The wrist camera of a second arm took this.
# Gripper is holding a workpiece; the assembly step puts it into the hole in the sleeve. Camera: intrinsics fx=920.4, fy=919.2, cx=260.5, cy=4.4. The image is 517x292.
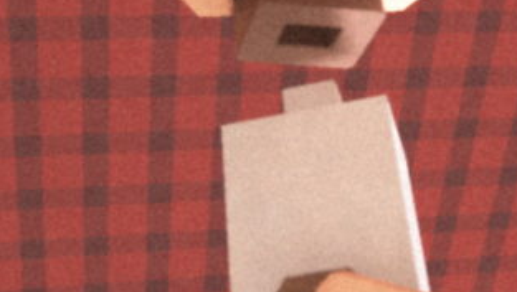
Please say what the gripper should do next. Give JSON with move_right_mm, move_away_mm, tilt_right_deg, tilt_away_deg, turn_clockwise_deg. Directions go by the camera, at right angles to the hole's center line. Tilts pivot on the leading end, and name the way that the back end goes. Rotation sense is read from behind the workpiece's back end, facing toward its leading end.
{"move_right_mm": 0.4, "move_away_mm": 0.1, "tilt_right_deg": -1, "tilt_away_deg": 2, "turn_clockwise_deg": 28}
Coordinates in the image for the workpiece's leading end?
(311, 92)
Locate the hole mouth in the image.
(309, 37)
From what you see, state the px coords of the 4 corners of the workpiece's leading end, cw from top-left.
(282, 89), (334, 79), (340, 95), (290, 105)
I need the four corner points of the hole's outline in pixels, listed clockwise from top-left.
(286, 24), (342, 29), (330, 49), (276, 45)
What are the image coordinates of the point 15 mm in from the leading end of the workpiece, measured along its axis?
(328, 231)
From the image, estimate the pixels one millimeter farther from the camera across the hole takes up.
4.8
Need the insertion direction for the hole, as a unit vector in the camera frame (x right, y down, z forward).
[-0.07, -0.83, 0.55]
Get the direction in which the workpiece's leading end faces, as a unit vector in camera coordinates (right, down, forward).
[-0.07, -0.81, 0.58]
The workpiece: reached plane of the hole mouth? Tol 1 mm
No
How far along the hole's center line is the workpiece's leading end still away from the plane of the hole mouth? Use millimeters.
6.7 mm
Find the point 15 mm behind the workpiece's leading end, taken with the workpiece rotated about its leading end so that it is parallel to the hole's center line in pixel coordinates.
(327, 233)
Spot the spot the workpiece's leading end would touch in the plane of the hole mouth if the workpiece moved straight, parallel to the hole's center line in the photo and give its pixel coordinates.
(305, 37)
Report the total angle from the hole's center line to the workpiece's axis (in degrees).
2°
